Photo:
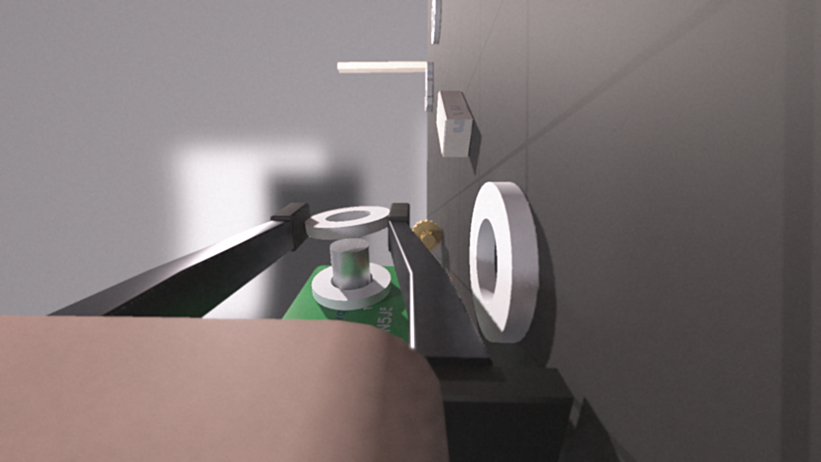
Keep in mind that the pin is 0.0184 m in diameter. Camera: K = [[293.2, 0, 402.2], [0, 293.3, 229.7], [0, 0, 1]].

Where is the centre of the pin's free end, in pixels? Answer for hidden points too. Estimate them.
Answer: (349, 245)
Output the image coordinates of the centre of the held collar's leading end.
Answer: (350, 226)
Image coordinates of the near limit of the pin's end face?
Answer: (350, 252)
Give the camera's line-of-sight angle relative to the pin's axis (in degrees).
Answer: 68 deg
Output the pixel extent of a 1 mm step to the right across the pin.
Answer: 2.1
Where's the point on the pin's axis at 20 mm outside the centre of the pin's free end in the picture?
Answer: (346, 204)
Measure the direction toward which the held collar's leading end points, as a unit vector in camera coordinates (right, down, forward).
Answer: [0.09, 0.96, 0.28]
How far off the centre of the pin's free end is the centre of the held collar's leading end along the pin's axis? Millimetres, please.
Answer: 10 mm
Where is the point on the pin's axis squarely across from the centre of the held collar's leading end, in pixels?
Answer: (348, 225)
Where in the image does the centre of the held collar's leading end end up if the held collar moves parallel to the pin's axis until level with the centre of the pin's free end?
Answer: (351, 246)
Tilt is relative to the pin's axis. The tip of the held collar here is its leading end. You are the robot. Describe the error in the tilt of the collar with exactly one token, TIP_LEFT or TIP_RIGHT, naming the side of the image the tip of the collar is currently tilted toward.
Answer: TIP_RIGHT
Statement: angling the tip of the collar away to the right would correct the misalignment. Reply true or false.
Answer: false
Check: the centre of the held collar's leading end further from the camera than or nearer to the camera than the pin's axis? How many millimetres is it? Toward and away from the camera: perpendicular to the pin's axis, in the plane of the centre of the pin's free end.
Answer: nearer, 1 mm
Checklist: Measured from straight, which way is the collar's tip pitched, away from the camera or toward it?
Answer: The tip is pitched 5° toward the camera.
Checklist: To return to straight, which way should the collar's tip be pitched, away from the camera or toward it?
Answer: The tip should be pitched 5° away from the camera.
